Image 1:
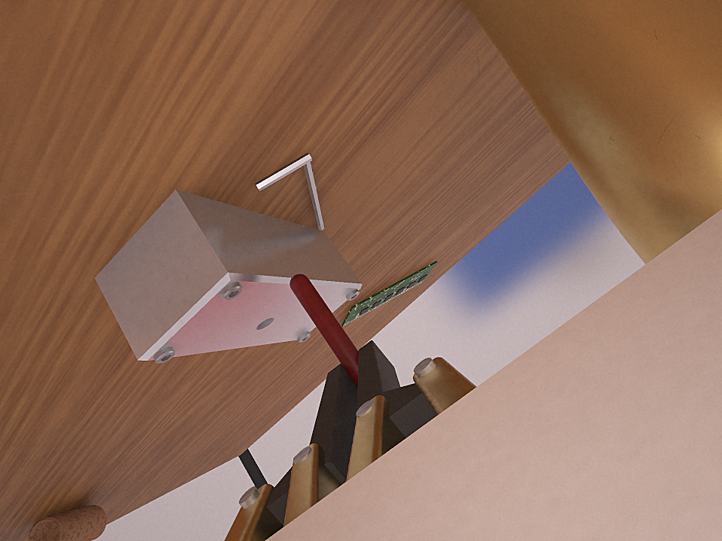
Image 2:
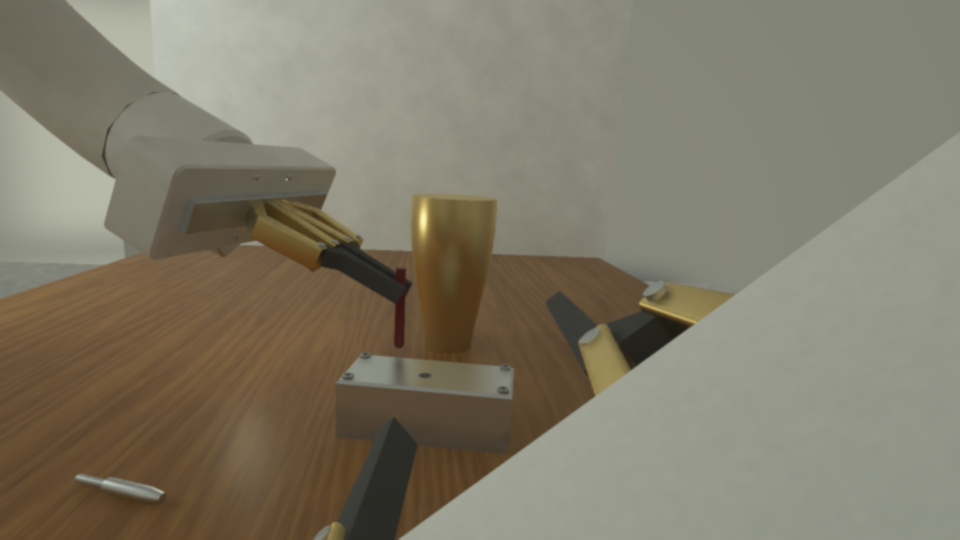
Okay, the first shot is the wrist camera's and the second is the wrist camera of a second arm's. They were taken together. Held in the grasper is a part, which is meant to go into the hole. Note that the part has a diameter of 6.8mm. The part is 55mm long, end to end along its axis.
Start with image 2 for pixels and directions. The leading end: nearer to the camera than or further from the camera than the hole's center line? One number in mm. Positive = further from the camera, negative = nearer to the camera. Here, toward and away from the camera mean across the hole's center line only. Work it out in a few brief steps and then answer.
Image 2: leading end at [399, 348], hole at [425, 375]
Image 1: leading end at [294, 276], hole at [265, 323]
Let g be the gap along the axis, d the offset away from image 2's camera, and s the offset to the right in image 2
s ≈ -17.0 mm
In image 2 it looks 17.7 mm out along the axis: 0.92 g + 0.4 d + 0.01 s = 17.7
In image 1 it looks 16.6 mm across the axis (right is positive): 0.75 d + 0.66 s = 16.6
Solving: g = 3.3 mm, d = 37.1 mm
Final answer: 37.1
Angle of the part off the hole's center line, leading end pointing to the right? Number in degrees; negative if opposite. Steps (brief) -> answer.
Leading end at [399, 348]
50 mm back along its center line: [400, 275]
If it were straight, that would be at [400, 275]
The difference has a component of 0.0 px to the left
At about 1.55 px/mm, that's 0.0 / 1.55 = 0.0 mm
Its rear end leans asin(0.0 / 50) = 0° that way
Final answer: 0
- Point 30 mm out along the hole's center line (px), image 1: [304, 386]
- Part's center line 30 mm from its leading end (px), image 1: [343, 348]
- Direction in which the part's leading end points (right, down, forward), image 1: [-0.57, -0.77, 0.29]
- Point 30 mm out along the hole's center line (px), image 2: [426, 328]
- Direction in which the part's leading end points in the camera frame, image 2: [-0.06, 0.98, 0.20]
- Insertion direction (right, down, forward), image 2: [-0.06, 0.98, 0.20]
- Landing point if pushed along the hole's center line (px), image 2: [398, 353]
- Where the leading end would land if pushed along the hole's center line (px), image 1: [289, 268]
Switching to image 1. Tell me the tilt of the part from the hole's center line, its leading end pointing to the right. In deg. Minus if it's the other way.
0
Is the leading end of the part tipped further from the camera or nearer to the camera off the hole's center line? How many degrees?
0°
